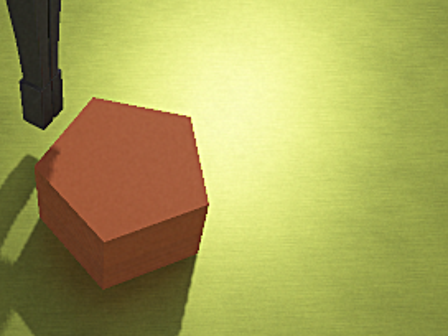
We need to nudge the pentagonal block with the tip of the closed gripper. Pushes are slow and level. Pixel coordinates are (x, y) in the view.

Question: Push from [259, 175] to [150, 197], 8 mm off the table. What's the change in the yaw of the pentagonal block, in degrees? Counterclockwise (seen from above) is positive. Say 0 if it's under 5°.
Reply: 0
